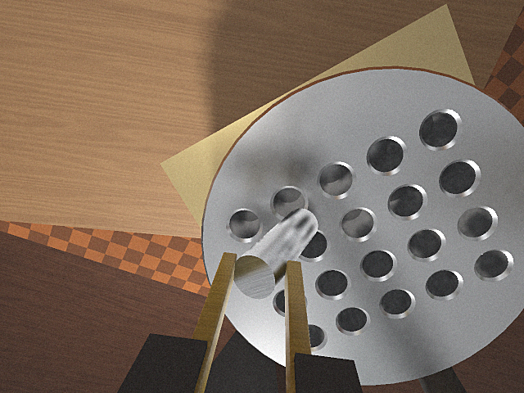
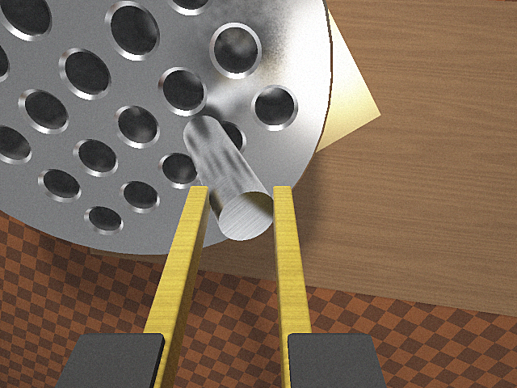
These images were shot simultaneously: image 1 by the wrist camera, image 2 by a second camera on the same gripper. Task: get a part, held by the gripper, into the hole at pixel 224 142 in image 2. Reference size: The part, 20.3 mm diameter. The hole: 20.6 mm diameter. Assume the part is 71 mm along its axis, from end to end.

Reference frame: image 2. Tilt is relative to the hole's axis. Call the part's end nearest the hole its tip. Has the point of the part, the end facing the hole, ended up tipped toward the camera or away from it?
Away from it
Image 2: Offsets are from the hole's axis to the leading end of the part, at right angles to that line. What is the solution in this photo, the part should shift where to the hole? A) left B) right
B
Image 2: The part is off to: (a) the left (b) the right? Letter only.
a
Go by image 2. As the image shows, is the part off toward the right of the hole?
No
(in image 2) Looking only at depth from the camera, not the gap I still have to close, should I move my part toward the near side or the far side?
Toward the far side.
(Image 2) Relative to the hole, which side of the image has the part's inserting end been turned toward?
Left
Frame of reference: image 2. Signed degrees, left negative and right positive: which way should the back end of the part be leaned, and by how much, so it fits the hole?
-19°
